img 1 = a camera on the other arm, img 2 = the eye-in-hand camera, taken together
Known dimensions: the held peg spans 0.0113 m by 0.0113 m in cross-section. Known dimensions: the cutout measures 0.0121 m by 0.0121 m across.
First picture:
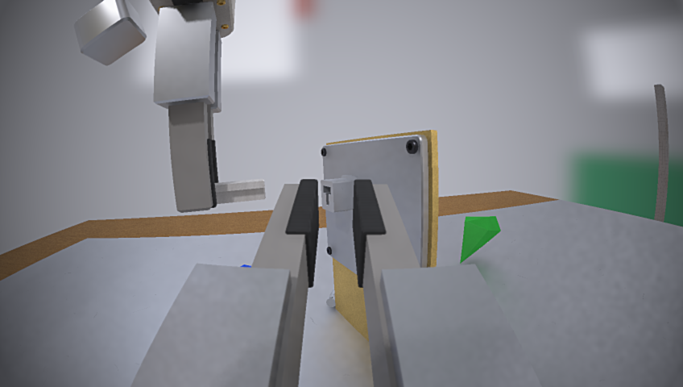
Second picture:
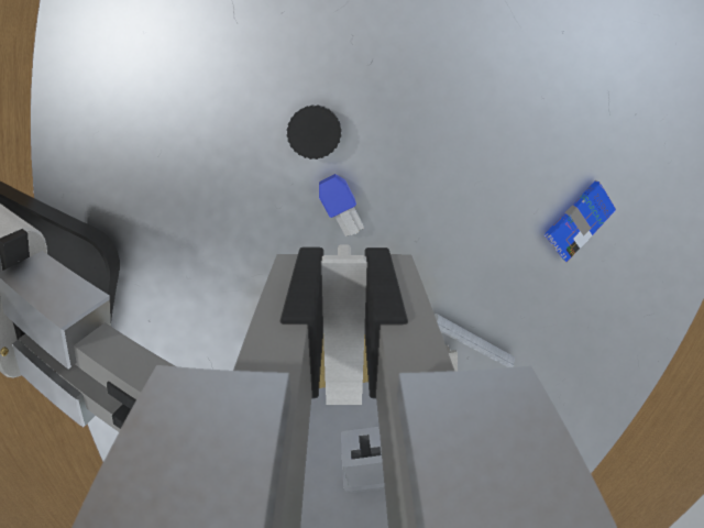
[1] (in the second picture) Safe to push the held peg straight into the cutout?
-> Not yet. Tilt the held peg's rear end 8° to the left, pivoting on its tip. Turn it 2° anticlockwise, as seen from its rear end. Move the held peg 4.0 mm to the right and 8.3 mm away from the viewer. Then guide it straight in.
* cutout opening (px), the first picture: [327, 195]
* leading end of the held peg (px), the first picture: [264, 189]
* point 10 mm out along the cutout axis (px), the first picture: [312, 197]
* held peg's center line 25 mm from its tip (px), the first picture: [222, 193]
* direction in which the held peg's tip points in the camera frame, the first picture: [0.95, -0.10, 0.31]
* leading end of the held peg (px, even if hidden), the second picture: [344, 394]
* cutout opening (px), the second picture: [364, 445]
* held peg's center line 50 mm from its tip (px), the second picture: [344, 254]
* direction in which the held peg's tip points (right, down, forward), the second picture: [-0.01, 0.91, 0.42]
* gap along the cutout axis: 40.4 mm
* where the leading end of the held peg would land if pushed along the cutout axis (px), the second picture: [358, 463]
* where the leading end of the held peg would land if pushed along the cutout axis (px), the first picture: [328, 182]

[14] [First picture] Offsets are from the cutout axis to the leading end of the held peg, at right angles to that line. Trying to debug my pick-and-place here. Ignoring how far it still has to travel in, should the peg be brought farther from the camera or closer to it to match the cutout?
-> Farther

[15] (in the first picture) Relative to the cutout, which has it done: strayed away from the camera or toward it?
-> toward
